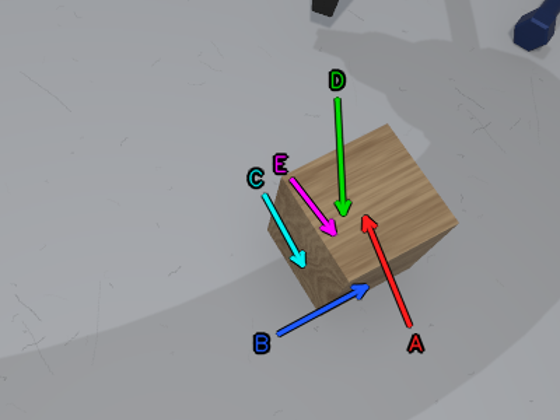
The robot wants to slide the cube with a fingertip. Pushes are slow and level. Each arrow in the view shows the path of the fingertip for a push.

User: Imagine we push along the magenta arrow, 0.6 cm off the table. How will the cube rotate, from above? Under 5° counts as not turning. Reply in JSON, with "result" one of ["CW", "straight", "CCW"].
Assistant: {"result": "straight"}

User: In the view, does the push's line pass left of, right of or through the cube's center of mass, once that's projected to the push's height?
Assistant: Through it

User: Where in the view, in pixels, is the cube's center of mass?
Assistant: [351, 226]

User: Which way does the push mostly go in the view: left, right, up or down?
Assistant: down
